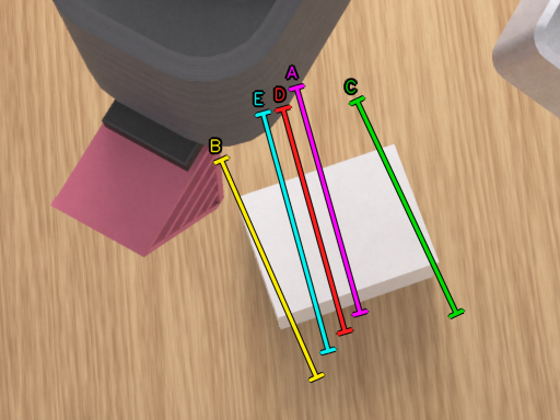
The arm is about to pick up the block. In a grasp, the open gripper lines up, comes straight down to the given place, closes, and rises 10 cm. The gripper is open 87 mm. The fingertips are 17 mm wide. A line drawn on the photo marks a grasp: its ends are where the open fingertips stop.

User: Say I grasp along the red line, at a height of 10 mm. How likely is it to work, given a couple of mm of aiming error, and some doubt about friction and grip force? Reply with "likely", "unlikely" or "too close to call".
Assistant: likely
